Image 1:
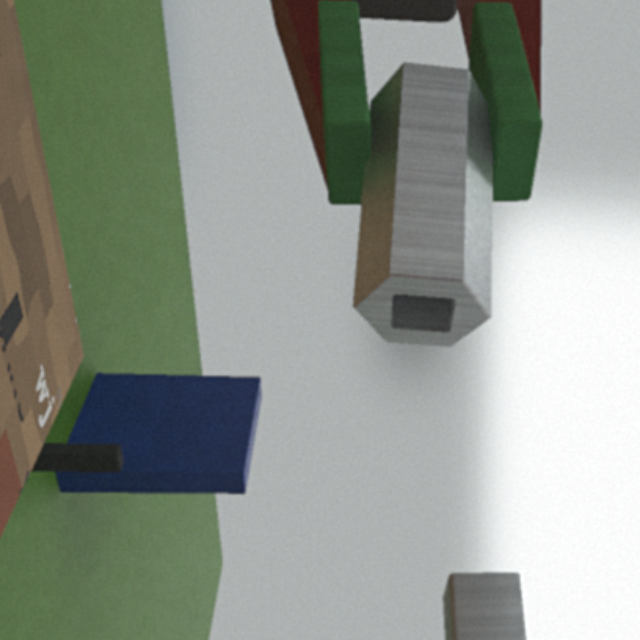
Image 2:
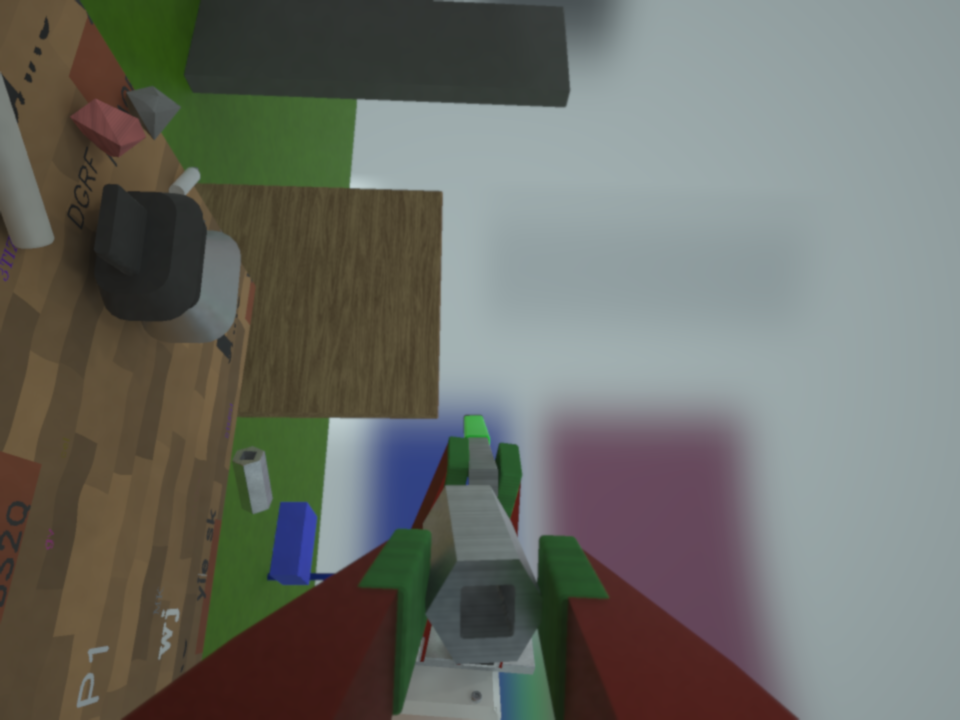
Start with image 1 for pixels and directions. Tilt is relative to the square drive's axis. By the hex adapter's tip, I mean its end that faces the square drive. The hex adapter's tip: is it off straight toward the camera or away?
Away, by 4°.

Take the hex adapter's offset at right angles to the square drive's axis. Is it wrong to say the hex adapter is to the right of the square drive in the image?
Yes

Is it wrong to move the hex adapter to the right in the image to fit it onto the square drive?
No

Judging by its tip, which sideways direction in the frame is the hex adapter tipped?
Left

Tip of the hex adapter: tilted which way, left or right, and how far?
5° to the left

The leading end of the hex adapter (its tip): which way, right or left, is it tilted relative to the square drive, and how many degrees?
Left, 5°
